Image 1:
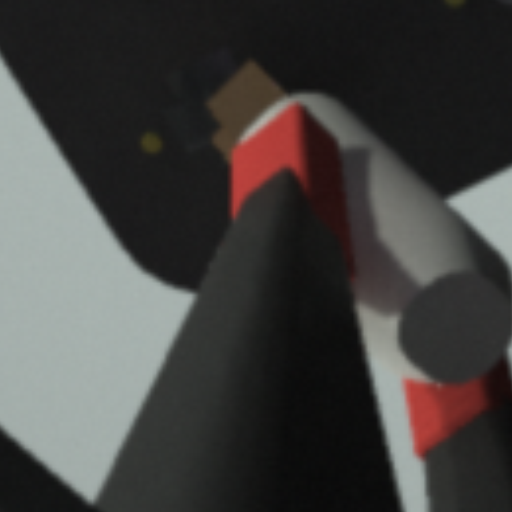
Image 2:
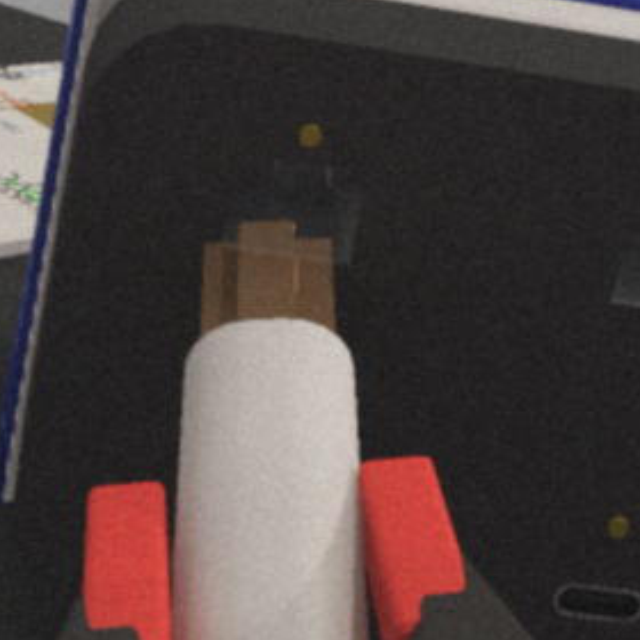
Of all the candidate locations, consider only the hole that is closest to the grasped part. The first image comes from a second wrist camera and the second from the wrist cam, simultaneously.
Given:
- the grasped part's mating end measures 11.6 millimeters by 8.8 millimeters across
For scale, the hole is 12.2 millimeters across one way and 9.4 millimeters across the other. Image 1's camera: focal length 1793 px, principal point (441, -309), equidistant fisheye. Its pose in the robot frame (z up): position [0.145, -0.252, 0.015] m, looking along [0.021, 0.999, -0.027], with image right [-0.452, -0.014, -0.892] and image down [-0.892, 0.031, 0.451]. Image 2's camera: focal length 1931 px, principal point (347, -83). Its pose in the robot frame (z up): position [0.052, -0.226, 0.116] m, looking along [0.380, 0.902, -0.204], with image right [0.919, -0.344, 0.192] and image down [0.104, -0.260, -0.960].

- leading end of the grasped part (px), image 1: (264, 117)
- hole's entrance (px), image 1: (223, 108)
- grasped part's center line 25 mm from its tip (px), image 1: (338, 199)
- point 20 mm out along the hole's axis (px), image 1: (226, 194)
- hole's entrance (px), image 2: (293, 220)
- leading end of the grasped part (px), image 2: (269, 267)
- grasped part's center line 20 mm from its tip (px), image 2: (269, 416)
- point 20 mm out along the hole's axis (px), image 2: (311, 310)
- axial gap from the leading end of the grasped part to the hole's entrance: 3 mm
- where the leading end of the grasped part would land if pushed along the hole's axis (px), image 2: (267, 255)
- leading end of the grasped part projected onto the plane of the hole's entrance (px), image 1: (263, 106)

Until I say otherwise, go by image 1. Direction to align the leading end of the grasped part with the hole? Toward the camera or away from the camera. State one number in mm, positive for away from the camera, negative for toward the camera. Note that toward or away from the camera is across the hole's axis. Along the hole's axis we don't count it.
0

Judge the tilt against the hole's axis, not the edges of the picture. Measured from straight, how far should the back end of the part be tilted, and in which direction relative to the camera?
6°, away from the camera

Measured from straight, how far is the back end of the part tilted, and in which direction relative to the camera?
6°, toward the camera

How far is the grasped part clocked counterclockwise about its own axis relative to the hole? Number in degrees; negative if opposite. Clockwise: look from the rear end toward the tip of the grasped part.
14

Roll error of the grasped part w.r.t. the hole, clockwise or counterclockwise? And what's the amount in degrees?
counterclockwise, 14°

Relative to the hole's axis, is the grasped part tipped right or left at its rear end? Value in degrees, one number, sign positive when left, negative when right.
-14

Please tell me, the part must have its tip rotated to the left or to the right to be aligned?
To the right.
